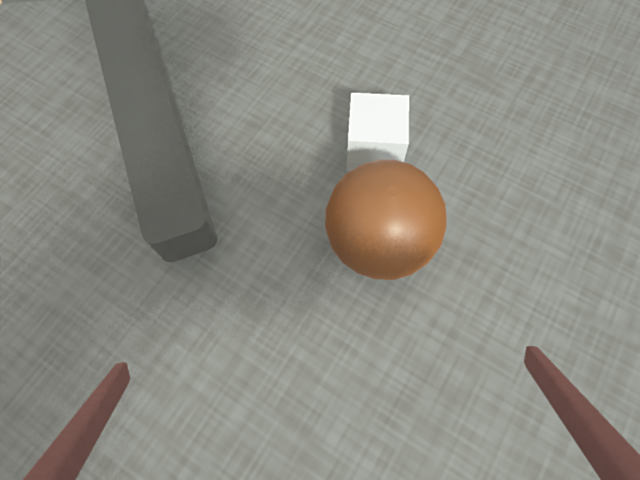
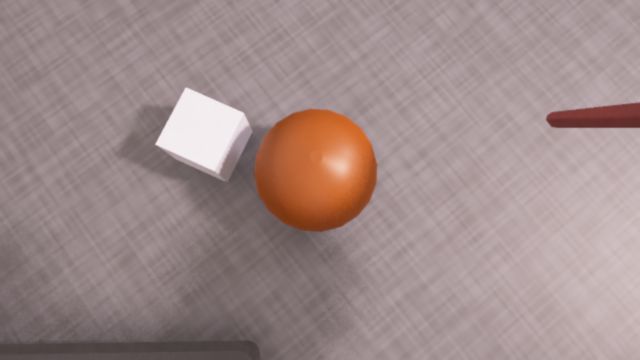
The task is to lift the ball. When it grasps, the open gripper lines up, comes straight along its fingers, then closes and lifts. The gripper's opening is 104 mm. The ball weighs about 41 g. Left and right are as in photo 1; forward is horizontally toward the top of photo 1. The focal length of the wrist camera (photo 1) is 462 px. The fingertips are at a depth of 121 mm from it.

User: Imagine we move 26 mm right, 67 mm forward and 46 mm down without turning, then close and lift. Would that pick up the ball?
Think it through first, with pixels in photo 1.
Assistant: Open fingertips: [263, 215] and [516, 204]
Their height above the table: 33 mm
Way in: clear.
The fingers overlap it by 21 mm from their tips.
Width at the pads: 48 mm
Once gripped, the pads press on it about 10° from head-on.
Weight: about 41 g
Center of mass: [384, 220]
The pads can hold that.
Answer: Yes.
